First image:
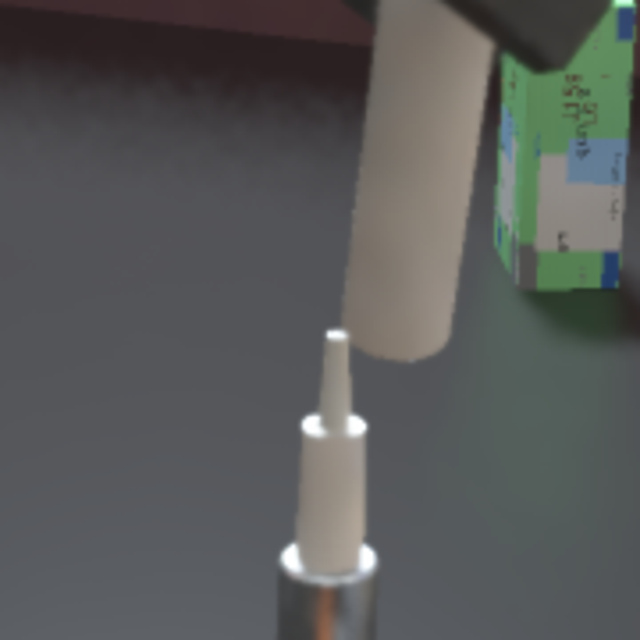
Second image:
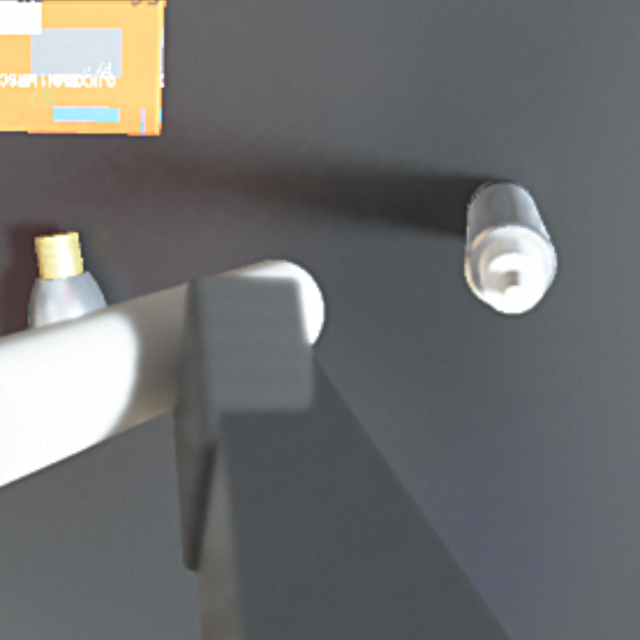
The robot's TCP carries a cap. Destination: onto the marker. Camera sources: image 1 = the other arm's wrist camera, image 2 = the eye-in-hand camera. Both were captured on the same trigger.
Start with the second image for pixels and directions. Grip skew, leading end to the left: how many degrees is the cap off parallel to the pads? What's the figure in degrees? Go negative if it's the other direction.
-34
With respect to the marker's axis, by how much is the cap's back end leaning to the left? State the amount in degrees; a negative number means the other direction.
17
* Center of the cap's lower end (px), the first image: (394, 329)
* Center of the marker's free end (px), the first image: (337, 335)
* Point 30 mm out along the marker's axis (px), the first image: (346, 79)
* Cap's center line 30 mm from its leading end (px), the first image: (428, 81)
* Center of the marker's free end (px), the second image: (515, 297)
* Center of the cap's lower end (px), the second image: (277, 309)
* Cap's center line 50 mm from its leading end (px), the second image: (21, 402)
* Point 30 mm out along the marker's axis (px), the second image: (524, 347)
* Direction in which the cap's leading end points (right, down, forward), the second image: [0.56, -0.23, 0.80]
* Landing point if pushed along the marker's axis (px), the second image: (288, 295)
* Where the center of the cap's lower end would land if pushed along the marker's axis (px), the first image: (391, 418)
